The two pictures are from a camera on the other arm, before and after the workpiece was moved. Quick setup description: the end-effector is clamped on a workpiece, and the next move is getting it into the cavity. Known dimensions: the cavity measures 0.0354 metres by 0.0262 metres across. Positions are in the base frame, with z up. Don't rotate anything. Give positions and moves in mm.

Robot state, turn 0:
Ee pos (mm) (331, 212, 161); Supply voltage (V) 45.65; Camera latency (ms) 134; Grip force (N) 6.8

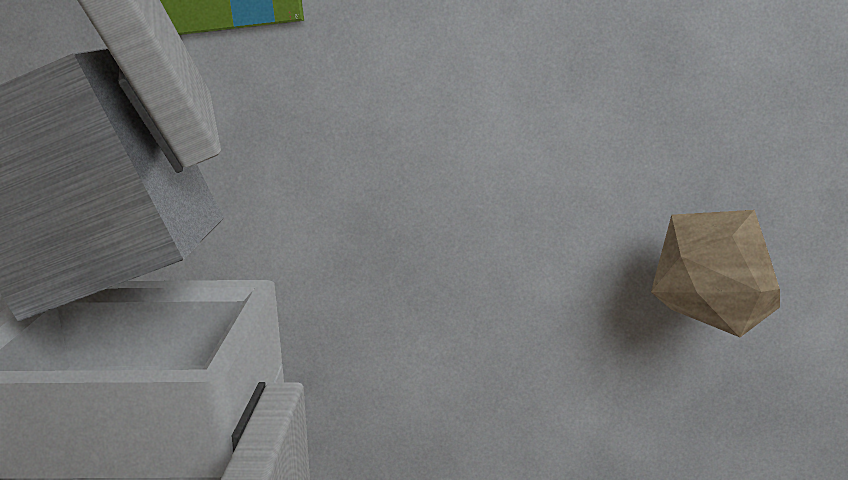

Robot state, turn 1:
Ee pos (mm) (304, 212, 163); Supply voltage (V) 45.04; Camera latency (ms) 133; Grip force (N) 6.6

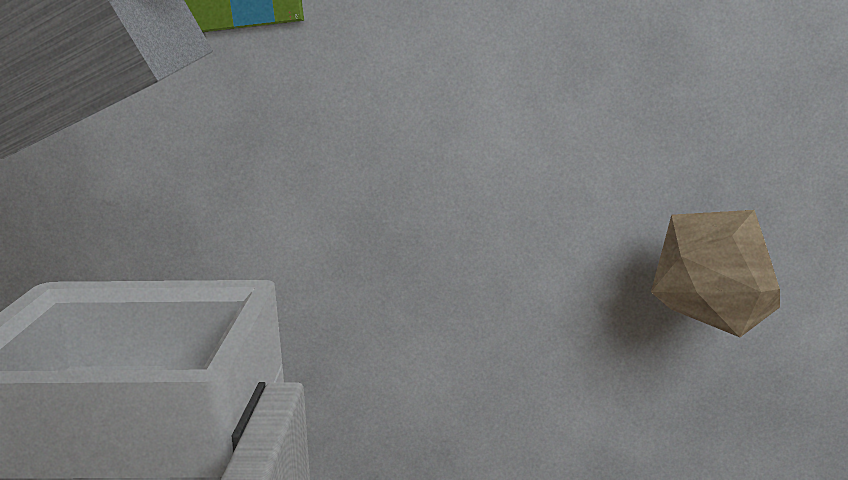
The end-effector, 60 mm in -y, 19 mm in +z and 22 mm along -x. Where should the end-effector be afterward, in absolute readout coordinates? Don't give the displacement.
(282, 152, 182)
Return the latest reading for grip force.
6.6 N
